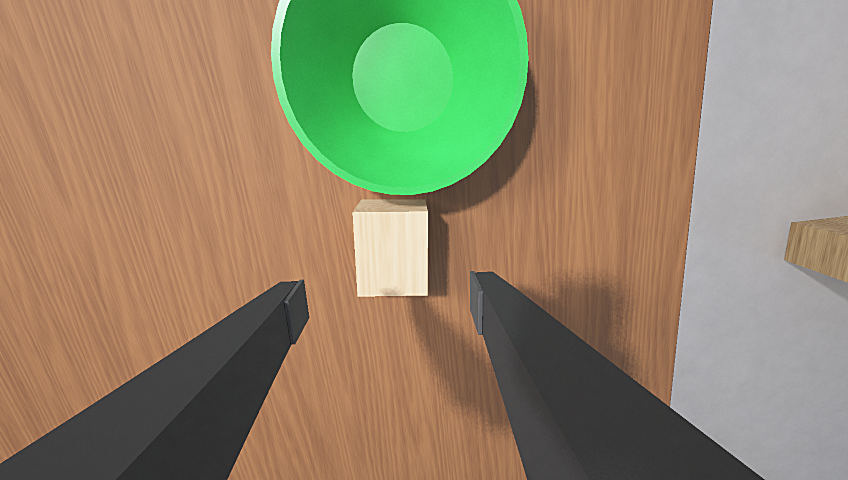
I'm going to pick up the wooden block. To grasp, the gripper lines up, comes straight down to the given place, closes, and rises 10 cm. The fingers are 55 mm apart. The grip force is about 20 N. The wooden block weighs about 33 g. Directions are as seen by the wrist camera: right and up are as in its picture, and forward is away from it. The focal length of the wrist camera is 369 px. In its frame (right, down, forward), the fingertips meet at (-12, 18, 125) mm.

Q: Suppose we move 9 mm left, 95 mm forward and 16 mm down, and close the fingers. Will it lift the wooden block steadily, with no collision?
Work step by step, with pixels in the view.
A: Open fingertips: (342, 299) and (434, 295)
Their height above the table: 10 mm
Way in: clear.
Between the pads: nothing. They close 4 mm to the side of it.
Answer: No.

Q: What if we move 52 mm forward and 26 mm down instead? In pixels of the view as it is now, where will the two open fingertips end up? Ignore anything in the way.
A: (341, 335) and (456, 329)

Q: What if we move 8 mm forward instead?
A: (314, 294) and (466, 287)
